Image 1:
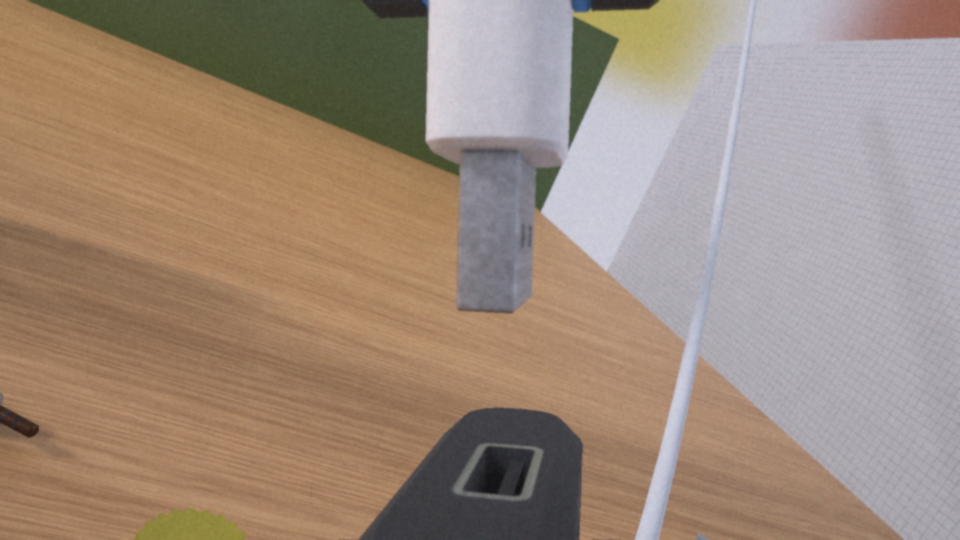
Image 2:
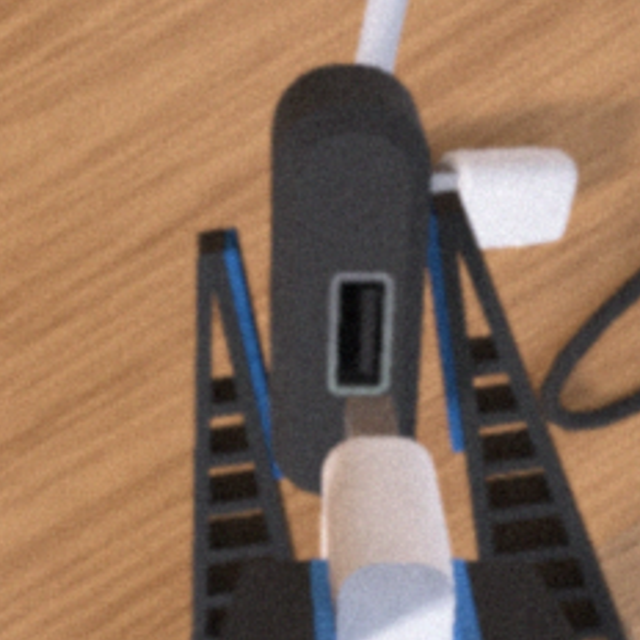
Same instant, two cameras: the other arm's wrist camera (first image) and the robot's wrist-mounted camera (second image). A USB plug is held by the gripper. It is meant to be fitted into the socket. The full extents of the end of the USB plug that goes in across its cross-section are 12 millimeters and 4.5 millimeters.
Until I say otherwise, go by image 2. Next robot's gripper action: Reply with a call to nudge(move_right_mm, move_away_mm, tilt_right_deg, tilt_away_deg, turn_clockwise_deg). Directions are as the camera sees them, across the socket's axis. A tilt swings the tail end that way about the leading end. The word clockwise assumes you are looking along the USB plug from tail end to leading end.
nudge(0.9, -5.4, 0, 0, 0)

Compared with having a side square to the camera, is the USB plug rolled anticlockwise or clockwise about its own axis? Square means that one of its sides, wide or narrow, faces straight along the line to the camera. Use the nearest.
clockwise
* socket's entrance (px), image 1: (501,469)
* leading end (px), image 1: (497,304)
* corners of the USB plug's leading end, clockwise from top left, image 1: (454,311), (483,296), (532,298), (514,314)
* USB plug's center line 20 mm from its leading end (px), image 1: (504,59)
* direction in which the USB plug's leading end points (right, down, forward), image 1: [-0.03, 1.00, 0.06]
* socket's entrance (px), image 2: (360,334)
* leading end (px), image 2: (367,449)
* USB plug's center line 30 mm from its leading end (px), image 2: (390,614)
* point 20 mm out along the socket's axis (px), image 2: (372,418)
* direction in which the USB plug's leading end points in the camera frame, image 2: [0.00, -0.53, 0.85]
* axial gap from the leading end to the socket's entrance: 15.8 mm
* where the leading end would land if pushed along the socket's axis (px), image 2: (358,381)
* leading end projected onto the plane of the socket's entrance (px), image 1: (491,491)
